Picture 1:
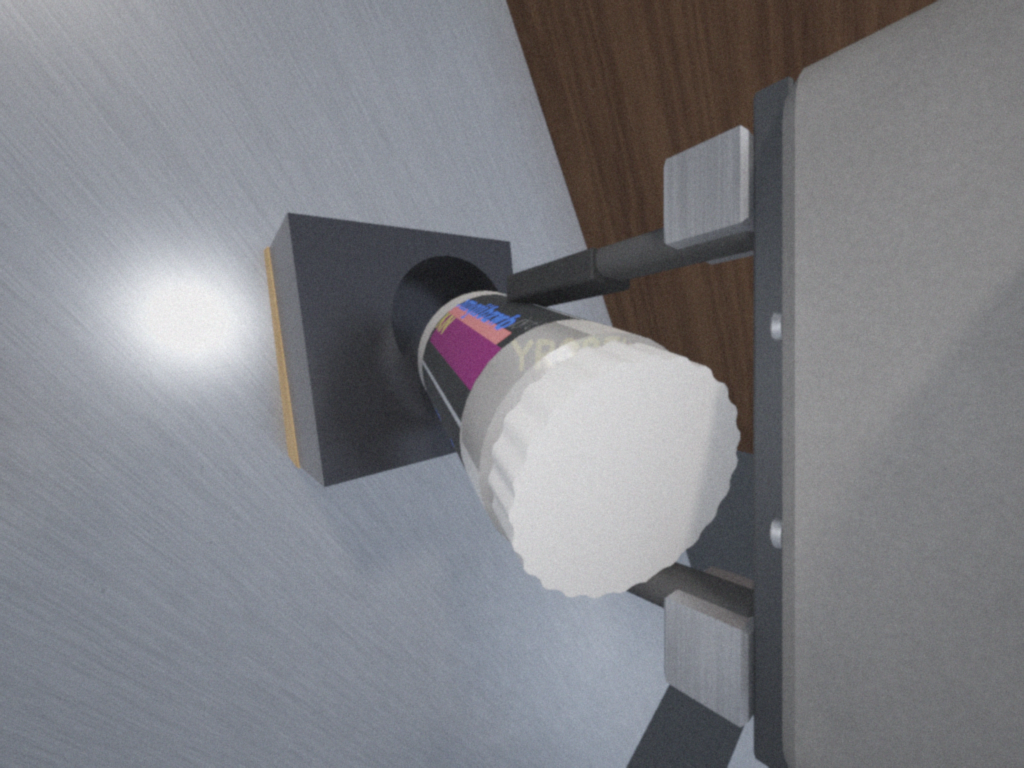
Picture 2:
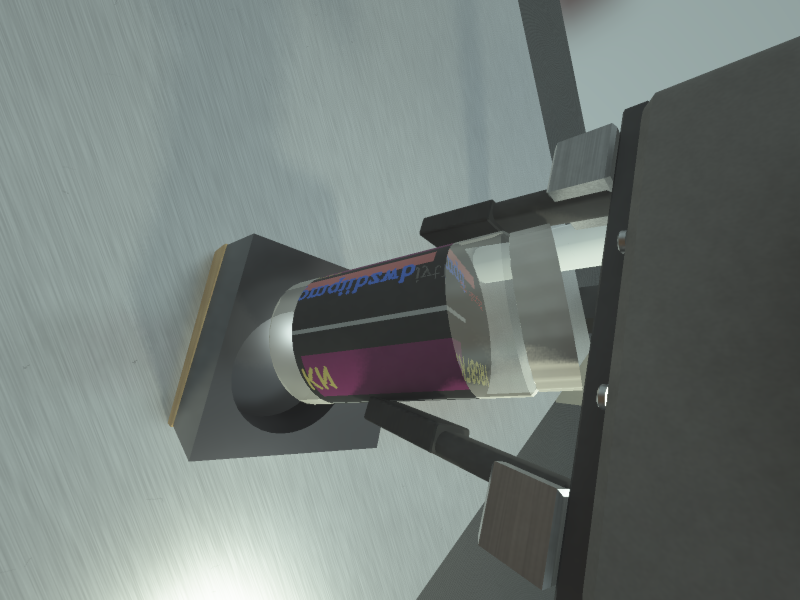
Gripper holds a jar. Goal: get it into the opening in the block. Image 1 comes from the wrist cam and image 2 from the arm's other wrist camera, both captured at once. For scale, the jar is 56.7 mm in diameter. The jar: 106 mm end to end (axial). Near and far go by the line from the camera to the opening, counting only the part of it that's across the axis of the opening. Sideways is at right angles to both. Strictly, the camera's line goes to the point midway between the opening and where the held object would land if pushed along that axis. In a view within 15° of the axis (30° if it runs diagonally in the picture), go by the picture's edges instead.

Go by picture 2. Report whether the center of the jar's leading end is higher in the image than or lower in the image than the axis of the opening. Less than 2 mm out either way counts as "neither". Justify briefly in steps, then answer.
Leading end at (315, 341), opening at (297, 371)
Gap along the axis ≈ 15.7 mm
Pushed straight in, it lands at (300, 337)
Its miss has a component of 32.9 px up in the image
Scale that way ≈ 2.04 px/mm
Offset = 32.9 / 2.04 = 16.1 mm
Answer: higher
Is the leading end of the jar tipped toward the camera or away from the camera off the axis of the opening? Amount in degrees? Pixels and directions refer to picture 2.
toward, 16°
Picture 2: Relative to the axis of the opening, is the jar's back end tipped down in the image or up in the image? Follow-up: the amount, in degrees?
up, 18°
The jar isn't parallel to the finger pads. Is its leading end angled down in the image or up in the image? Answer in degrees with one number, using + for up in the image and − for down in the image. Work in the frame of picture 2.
-18
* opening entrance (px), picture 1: (455, 322)
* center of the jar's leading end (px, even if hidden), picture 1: (483, 356)
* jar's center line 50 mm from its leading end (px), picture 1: (526, 394)
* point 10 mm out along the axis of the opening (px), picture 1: (467, 320)
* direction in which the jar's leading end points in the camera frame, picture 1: [-0.35, -0.30, 0.89]
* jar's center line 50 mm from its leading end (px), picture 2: (410, 327)
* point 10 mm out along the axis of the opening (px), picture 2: (306, 375)
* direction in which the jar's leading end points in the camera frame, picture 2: [-0.88, 0.17, 0.43]
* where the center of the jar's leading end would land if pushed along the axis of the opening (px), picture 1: (464, 358)
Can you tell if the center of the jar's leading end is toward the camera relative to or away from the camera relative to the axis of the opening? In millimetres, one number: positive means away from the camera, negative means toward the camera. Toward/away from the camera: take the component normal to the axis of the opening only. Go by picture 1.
1.1
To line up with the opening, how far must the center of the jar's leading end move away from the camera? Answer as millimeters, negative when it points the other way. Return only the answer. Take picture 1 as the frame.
-1.1
